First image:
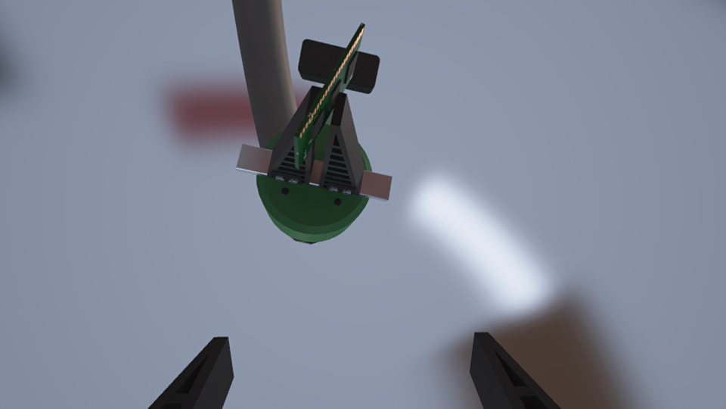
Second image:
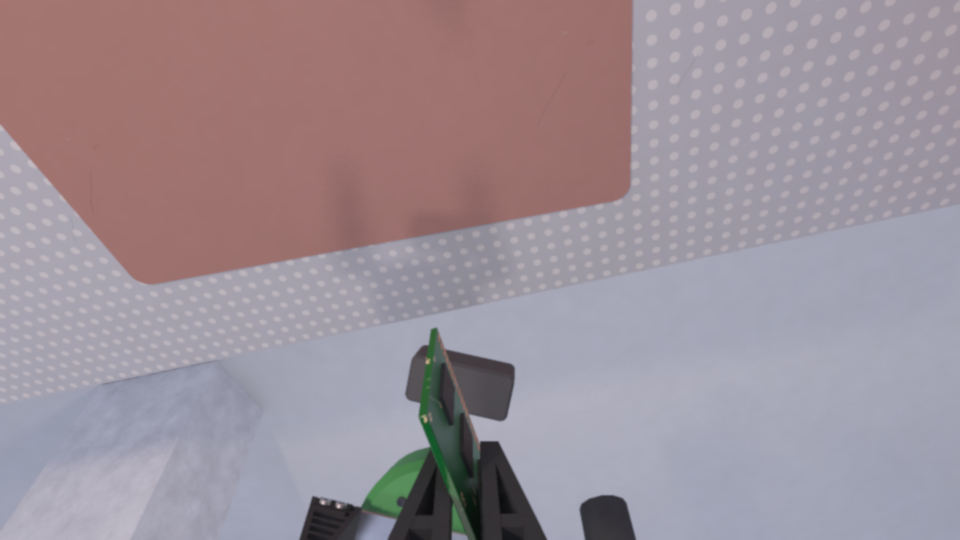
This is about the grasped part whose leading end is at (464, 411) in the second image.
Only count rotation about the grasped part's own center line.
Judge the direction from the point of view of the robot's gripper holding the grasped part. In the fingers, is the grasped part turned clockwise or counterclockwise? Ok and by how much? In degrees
Counterclockwise, 17°

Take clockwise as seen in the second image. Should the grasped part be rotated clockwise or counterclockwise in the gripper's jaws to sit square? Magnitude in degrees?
Clockwise, 17°

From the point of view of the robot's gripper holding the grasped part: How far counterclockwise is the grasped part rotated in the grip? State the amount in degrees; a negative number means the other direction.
+17
